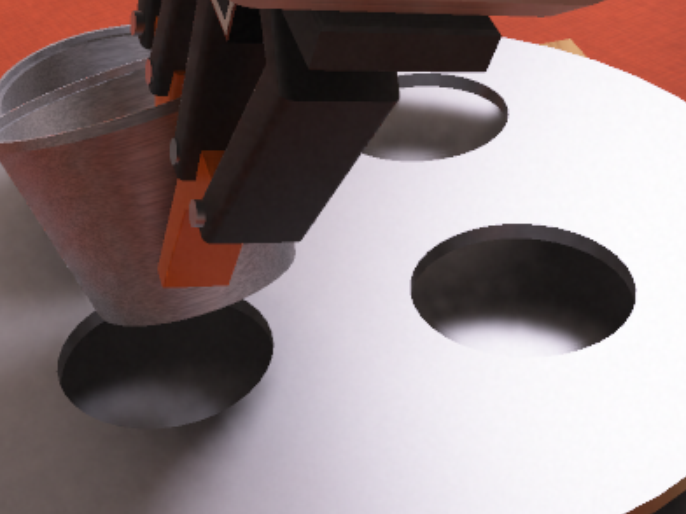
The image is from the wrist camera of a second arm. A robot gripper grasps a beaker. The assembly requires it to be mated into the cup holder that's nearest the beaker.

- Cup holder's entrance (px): (164, 351)
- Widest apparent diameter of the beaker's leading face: 206 px
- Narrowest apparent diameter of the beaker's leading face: 65 px

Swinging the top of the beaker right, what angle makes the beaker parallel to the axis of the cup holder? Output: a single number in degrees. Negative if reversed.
8

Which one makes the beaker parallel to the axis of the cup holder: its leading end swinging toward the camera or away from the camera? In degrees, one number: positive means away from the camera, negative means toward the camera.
18

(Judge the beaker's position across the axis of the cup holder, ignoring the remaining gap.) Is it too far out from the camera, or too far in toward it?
Too far out from the camera, 6 mm.

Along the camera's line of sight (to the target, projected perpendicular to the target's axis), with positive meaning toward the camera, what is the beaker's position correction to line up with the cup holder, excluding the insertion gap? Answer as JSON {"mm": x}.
{"mm": 6}
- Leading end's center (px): (195, 279)
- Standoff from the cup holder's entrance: 13 mm
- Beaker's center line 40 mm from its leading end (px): (138, 99)
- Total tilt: 20°
